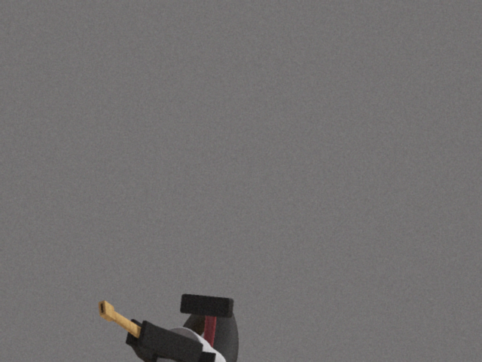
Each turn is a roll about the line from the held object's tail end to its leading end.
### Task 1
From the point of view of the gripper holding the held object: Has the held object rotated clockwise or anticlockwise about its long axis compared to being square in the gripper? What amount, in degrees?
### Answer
Clockwise, 23°
